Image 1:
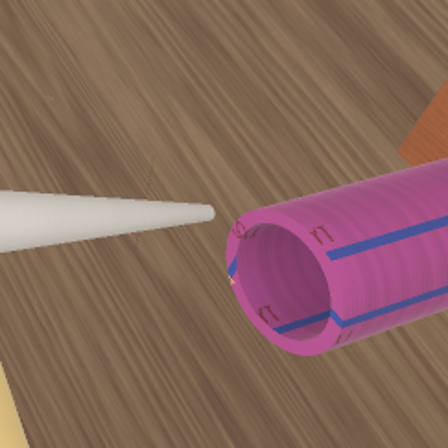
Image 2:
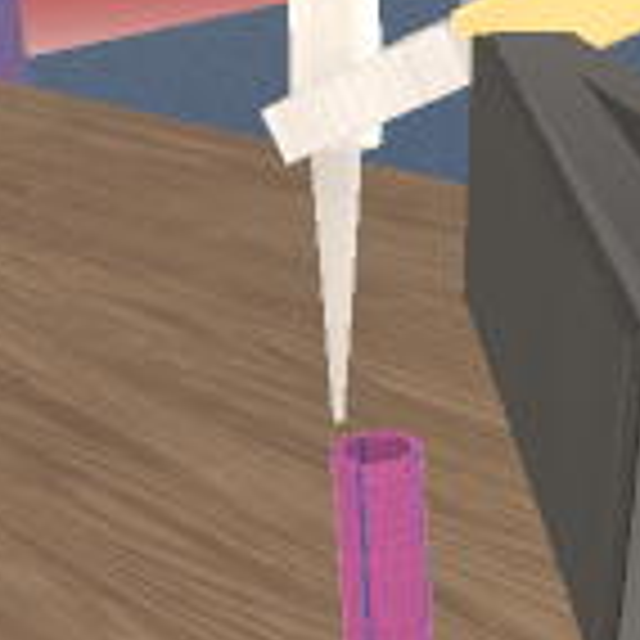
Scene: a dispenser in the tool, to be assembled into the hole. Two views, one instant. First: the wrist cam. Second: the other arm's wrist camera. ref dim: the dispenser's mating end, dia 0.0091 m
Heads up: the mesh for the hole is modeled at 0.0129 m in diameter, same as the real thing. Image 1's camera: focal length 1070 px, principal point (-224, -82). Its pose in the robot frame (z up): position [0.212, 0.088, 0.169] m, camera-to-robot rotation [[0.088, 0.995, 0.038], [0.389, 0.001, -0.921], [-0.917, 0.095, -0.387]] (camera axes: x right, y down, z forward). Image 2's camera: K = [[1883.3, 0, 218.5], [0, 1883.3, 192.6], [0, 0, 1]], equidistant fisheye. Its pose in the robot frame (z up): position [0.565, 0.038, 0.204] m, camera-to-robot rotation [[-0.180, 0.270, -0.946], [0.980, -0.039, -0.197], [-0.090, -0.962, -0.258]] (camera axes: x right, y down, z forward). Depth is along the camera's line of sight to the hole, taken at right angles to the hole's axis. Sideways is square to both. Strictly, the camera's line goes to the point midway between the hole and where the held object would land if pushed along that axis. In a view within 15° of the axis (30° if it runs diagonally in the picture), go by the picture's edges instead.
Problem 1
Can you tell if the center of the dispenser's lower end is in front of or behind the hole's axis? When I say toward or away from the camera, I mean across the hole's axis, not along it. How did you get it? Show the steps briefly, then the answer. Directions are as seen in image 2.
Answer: Image 2: tip at (338, 420), hole at (376, 448)
Image 1: tip at (208, 212), hole at (281, 281)
Let g be the gap along the axis, d the offset away from image 2's camera, and s the offset to the right in image 2
s ≈ -6.3 mm
In image 2 it looks 5.6 mm out along the axis: 0.92 g + 0.39 d = 5.6
In image 1 it looks -9.3 mm across the axis (down is positive): -0.93 d + 0.37 s = -9.3
Solving: g = 2.9 mm, d = 7.5 mm
=> Behind

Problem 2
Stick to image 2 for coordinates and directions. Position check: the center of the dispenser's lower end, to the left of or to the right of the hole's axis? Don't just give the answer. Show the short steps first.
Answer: Tip at (338, 420), hole at (376, 448)
Gap along the axis ≈ 2.9 mm
Pushed straight in, it lands at (339, 435)
Its miss has a component of 35.5 px to the left
Scale that way ≈ 5.62 px/mm
Offset = 35.5 / 5.62 = 6.3 mm
=> Left

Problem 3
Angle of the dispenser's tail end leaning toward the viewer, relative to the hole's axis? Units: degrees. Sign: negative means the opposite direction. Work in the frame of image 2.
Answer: -10
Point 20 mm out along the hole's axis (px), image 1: (142, 324)
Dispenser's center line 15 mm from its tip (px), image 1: (110, 216)
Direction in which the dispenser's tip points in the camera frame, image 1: [0.90, 0.09, 0.42]
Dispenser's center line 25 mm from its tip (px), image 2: (337, 282)
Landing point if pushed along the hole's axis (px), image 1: (227, 207)

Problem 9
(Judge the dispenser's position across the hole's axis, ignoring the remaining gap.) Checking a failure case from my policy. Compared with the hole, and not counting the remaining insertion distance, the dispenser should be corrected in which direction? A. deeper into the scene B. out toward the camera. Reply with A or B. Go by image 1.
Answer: B

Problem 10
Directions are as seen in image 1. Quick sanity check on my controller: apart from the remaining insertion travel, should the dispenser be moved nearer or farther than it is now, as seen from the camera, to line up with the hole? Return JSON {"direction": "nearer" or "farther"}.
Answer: {"direction": "nearer"}
